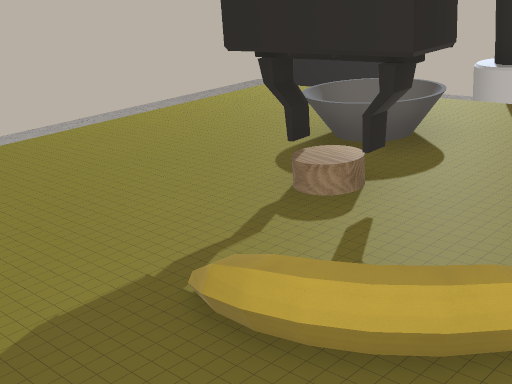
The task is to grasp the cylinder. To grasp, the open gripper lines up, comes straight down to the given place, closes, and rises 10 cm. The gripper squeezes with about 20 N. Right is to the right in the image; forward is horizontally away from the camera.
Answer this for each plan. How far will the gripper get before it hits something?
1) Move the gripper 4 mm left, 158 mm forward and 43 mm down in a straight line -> About 25 mm
